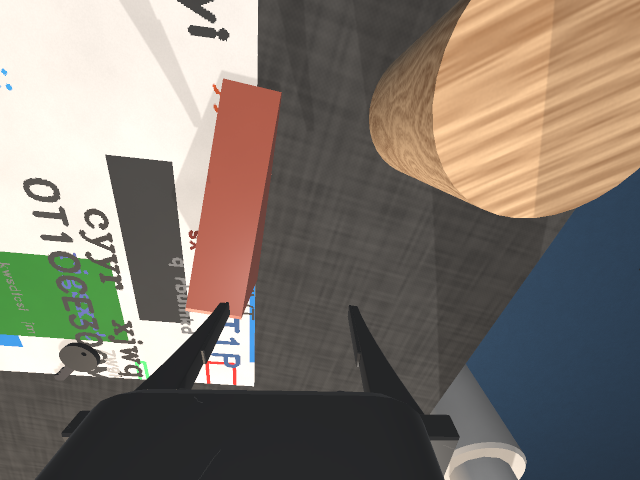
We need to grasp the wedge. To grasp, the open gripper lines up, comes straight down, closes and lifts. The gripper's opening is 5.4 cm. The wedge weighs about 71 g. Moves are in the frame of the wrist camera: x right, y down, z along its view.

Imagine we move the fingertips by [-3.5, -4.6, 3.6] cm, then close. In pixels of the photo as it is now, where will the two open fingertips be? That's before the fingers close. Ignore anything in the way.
[193, 214] and [283, 217]

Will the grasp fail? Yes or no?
No
